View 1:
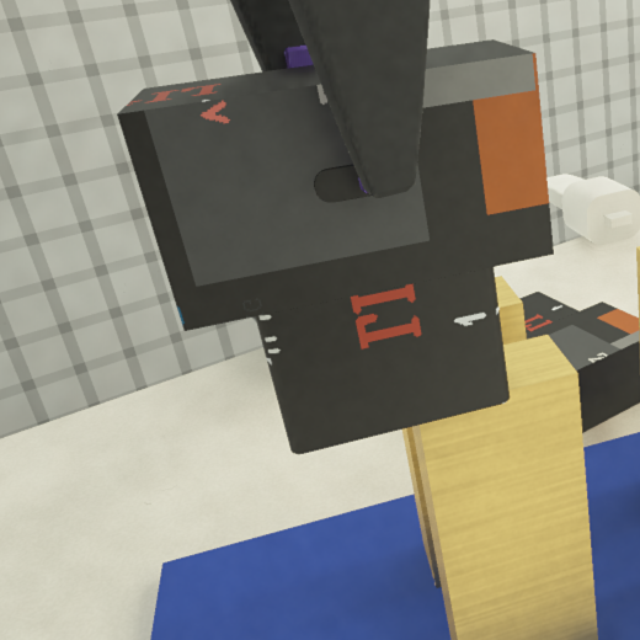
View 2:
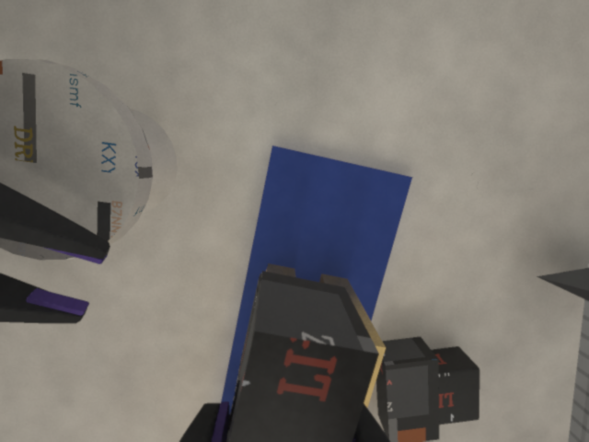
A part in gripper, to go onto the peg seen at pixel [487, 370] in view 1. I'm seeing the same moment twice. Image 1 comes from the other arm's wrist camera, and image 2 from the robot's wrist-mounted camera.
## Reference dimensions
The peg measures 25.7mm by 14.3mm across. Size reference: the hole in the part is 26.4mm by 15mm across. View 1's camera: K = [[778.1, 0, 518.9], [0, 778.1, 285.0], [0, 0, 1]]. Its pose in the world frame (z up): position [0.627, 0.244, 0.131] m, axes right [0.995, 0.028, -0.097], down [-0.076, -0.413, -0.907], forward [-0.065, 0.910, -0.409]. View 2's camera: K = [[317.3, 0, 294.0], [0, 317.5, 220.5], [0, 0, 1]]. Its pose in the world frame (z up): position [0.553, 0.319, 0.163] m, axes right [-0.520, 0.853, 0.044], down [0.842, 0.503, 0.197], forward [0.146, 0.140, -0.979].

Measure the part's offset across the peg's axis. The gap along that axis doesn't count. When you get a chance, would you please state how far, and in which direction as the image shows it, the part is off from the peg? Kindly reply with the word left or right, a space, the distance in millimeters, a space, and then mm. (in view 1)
left 15 mm

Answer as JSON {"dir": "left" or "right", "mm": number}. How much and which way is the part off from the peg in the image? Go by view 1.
{"dir": "left", "mm": 15}

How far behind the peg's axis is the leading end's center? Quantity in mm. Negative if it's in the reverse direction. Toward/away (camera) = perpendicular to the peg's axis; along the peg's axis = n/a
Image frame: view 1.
-3

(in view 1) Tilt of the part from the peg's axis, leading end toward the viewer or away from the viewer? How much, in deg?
0.4° toward

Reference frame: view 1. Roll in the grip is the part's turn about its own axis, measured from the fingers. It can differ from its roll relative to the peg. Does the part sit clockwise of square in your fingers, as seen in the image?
Yes

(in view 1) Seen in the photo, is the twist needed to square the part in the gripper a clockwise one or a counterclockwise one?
It's a counterclockwise twist.
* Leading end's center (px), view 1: [395, 394]
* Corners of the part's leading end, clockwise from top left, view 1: [288, 386], [479, 342], [512, 402], [291, 458]
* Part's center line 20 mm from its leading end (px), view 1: [372, 276]
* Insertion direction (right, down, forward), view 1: [0.10, 0.91, 0.41]
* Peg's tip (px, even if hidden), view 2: [274, 363]
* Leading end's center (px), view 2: [281, 323]
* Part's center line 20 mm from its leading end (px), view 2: [282, 361]
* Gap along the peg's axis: 0 mm
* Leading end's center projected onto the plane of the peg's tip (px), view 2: [281, 322]
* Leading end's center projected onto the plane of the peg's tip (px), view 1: [395, 395]
